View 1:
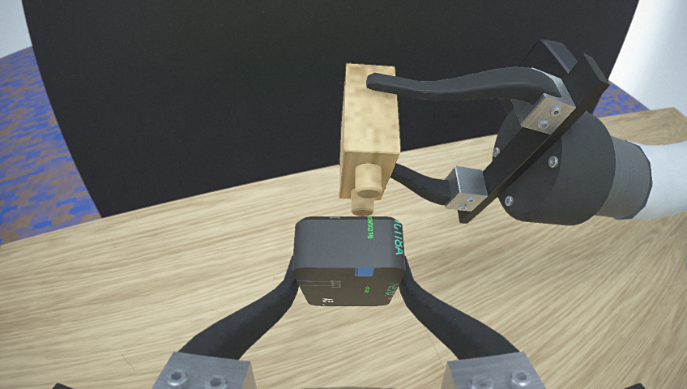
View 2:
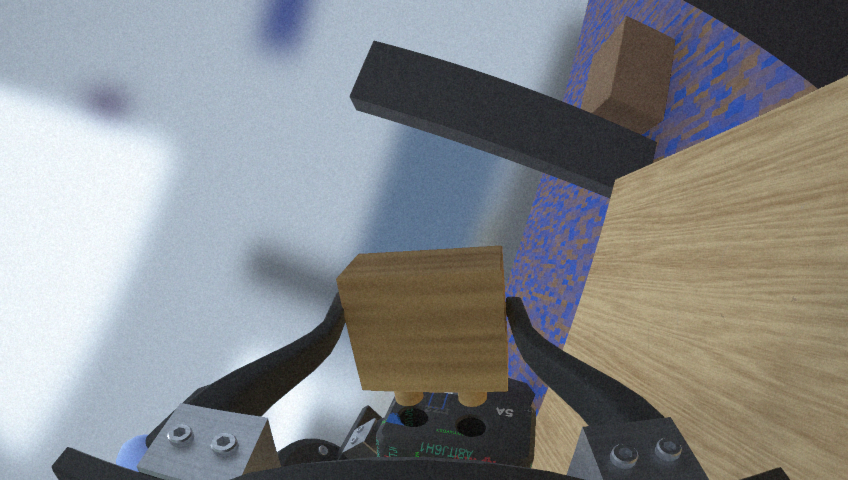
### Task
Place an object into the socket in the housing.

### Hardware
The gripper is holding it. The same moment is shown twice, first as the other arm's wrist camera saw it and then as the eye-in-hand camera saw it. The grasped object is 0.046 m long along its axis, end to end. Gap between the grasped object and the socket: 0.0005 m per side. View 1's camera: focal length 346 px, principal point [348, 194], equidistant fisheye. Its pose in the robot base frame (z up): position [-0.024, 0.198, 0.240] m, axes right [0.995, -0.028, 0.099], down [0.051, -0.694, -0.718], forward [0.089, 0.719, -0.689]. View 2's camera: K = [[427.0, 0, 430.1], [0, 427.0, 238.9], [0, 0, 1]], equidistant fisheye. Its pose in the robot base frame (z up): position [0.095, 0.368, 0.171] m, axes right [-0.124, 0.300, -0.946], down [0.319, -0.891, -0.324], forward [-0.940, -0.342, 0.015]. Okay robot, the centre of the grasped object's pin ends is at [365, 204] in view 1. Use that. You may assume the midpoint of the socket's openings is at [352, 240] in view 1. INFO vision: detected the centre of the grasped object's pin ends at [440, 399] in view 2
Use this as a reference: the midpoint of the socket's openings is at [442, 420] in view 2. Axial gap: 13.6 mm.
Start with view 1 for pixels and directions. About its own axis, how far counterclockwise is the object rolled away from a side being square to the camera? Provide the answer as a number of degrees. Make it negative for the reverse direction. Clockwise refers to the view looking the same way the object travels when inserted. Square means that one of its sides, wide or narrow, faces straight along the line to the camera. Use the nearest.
6

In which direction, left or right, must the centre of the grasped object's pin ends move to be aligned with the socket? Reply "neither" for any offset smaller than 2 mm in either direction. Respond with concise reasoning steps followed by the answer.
Tip at [365, 204], socket at [352, 240]
Gap along the axis ≈ 13.6 mm
Pushed straight in, it lands at [366, 240]
Its miss has a component of 13.9 px right
Scale that way ≈ 3.0 px/mm
Offset = 13.9 / 3.0 = 4.6 mm
So: Left

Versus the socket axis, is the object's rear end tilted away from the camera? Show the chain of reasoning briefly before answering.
Tip at [365, 204]
30 mm back along its center line: [365, 131]
If it were straight, that would be at [363, 137]
The difference has a component of 7.2 px toward the camera
At about 1.63 px/mm, that's 7.2 / 1.63 = 4.4 mm
Its rear end leans asin(4.4 / 30) = 8° that way, so its tip points away from the camera
So: No

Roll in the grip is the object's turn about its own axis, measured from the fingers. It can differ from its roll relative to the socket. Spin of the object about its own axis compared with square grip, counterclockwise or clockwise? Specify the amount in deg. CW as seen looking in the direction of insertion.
Clockwise, 9 degrees

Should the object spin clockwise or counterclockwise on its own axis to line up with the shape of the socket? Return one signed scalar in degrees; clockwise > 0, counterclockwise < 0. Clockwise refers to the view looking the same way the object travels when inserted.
4
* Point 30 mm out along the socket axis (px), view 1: [351, 165]
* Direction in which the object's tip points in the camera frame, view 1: [-0.02, 0.93, -0.37]
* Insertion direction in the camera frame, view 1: [0.00, 0.87, -0.50]
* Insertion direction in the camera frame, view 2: [-0.03, 0.95, 0.32]
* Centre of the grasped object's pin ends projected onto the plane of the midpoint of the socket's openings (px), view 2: [439, 429]
